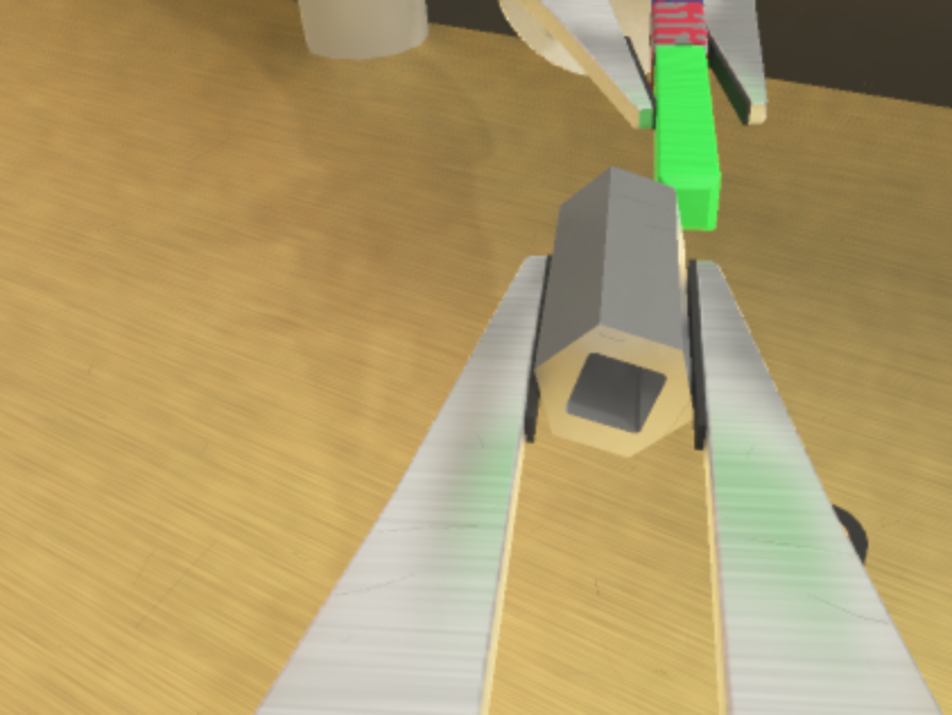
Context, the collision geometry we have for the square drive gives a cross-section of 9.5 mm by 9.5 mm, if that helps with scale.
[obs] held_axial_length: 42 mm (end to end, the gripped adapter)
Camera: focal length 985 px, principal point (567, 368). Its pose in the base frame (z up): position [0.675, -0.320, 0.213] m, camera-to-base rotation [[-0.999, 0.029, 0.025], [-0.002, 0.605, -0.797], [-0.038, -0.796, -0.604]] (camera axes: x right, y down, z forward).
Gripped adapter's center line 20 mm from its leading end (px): (619, 294)
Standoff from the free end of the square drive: 2.0 mm
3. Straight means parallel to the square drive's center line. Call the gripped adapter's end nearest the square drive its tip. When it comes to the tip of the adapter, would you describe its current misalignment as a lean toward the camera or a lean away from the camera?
Away
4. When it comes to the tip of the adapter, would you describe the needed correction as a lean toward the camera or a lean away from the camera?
Toward
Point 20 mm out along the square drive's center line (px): (691, 279)
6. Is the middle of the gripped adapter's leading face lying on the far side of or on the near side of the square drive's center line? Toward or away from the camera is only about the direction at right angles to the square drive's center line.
Far side
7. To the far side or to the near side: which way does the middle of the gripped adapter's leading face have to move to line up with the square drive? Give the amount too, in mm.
1.7 mm to the near side
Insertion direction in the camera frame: [0.07, -0.62, 0.78]
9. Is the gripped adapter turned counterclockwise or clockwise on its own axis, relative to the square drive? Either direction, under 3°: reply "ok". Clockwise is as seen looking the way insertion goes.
Clockwise
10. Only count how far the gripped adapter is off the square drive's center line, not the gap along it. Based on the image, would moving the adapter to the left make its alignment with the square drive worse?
Yes
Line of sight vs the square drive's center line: 29°
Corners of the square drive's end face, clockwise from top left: (663, 184), (715, 185), (710, 230), (660, 229)
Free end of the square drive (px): (687, 207)
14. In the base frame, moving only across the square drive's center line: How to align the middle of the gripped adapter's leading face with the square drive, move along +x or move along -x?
-x
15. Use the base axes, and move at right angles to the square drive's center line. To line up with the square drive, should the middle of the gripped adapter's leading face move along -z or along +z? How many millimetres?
2.0 mm +z
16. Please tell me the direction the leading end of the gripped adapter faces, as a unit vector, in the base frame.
[-0.06, -1.00, -0.01]
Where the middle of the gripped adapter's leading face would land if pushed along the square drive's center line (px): (623, 219)
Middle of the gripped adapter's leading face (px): (622, 225)
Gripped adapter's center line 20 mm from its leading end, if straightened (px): (619, 299)
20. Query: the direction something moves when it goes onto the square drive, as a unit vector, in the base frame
[-0.06, -1.00, 0.02]
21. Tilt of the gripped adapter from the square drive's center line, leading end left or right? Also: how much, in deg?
0°
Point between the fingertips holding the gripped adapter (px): (621, 269)
